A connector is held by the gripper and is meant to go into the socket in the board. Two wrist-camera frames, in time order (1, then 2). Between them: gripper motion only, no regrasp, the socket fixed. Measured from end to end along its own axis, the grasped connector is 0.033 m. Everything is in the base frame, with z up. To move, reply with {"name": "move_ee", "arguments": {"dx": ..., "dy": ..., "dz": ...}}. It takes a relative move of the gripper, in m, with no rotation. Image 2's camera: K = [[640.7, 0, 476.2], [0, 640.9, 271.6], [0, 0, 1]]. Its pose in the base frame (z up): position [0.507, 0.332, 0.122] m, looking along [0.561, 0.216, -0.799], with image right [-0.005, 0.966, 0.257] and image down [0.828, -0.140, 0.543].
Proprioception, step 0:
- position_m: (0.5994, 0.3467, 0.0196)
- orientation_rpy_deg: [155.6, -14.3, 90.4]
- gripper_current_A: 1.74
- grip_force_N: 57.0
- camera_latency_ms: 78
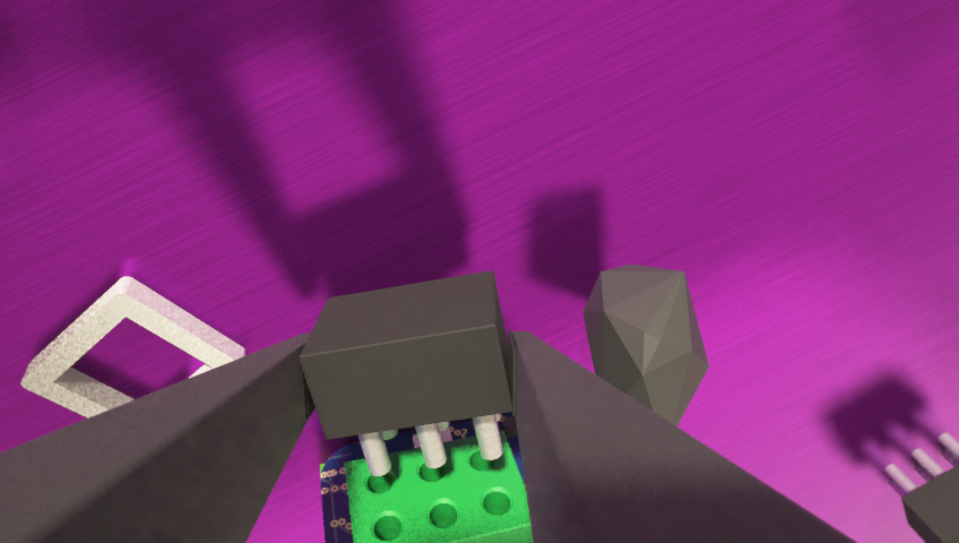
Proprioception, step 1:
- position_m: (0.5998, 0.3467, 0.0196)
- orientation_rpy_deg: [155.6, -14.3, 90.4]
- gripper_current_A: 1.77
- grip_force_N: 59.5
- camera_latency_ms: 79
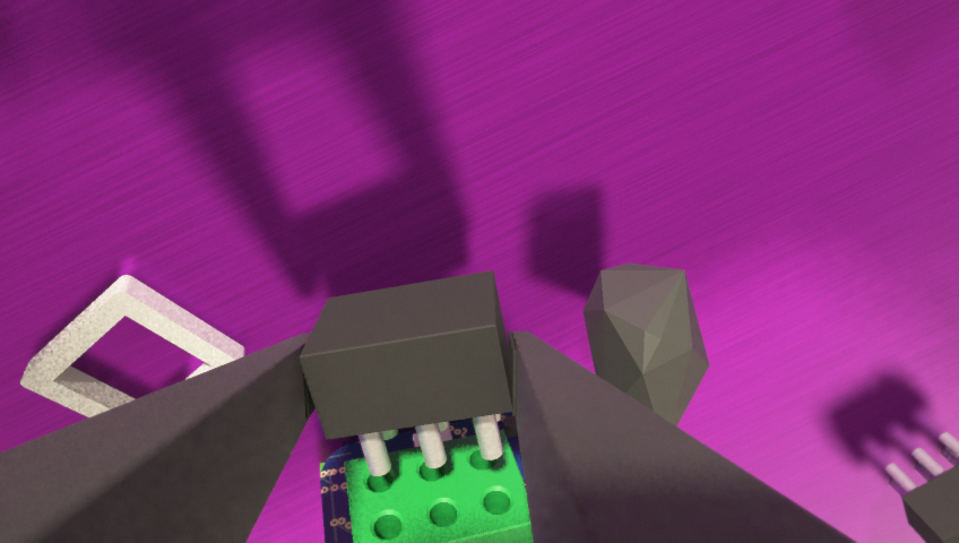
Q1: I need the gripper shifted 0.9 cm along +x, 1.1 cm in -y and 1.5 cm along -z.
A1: {"name": "move_ee", "arguments": {"dx": 0.0090, "dy": -0.0110, "dz": -0.0150}}
